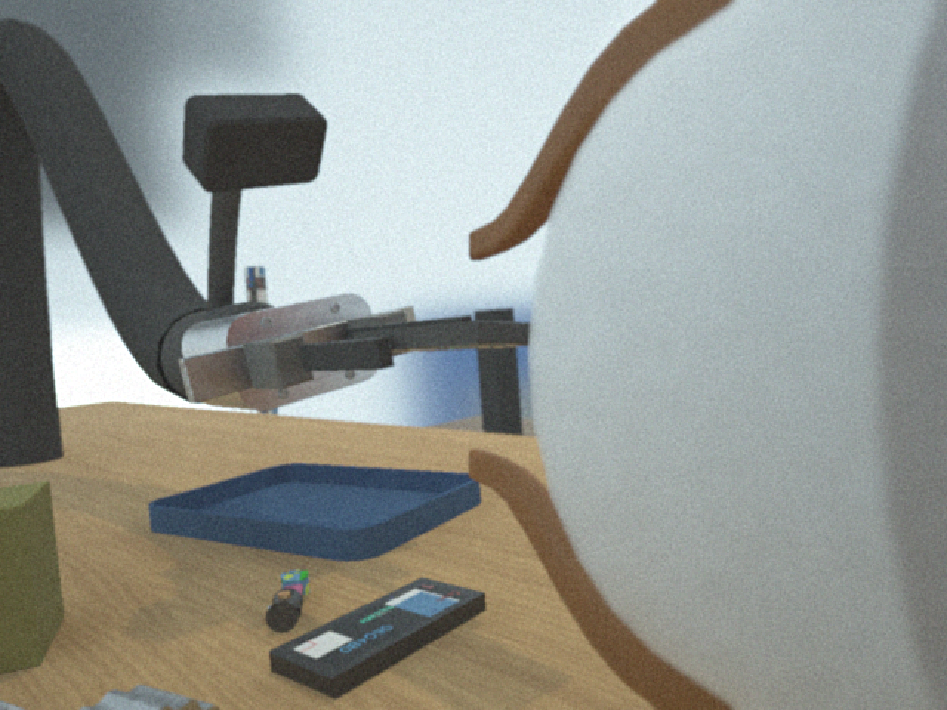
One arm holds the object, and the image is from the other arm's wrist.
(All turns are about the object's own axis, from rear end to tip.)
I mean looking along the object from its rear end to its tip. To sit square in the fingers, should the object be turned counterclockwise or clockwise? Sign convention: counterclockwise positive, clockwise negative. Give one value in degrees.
-13

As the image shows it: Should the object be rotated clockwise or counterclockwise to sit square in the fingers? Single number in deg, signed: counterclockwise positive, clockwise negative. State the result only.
+13

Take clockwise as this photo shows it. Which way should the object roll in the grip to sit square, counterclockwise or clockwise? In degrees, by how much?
counterclockwise, 13 degrees

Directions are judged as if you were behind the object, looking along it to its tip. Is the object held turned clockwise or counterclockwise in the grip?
counterclockwise
